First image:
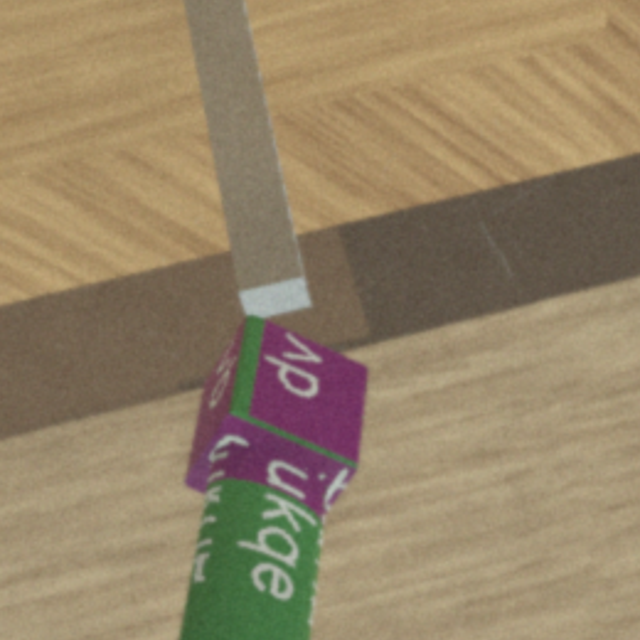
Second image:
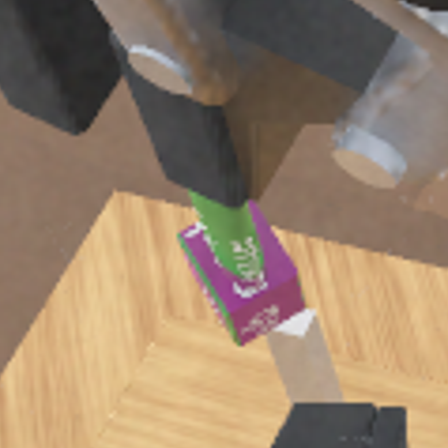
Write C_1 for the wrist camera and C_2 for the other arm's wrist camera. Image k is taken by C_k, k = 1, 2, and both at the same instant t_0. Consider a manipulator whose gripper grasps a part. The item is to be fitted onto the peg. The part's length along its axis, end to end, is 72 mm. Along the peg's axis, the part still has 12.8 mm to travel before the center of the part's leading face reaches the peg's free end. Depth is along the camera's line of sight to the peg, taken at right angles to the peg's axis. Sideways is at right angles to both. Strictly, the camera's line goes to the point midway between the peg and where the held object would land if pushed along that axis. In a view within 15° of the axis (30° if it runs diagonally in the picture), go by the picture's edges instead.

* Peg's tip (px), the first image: (275, 299)
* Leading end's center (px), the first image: (286, 375)
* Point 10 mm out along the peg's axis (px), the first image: (292, 385)
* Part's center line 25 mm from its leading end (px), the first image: (252, 594)
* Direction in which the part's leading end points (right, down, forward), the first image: [0.00, -0.70, 0.72]
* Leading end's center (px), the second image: (249, 290)
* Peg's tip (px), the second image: (288, 318)
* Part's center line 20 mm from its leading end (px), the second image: (228, 227)
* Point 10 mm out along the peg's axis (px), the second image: (272, 271)
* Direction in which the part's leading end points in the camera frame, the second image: [-0.09, 0.36, 0.93]
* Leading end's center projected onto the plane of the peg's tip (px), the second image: (272, 350)
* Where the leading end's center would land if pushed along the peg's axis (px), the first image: (263, 262)
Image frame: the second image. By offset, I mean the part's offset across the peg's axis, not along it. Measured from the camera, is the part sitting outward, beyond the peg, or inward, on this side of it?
Inward
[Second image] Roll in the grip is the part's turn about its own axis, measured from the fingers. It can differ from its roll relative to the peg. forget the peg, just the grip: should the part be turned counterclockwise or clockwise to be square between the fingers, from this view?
counterclockwise
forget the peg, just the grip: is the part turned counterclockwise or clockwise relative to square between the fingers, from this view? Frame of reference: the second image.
clockwise
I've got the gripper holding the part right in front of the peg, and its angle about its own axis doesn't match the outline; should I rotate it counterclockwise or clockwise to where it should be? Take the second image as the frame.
Rotate it 38° counterclockwise.
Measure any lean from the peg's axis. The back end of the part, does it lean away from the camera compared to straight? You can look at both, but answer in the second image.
No
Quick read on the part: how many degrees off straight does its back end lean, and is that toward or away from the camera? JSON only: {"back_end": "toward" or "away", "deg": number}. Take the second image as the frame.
{"back_end": "toward", "deg": 17}
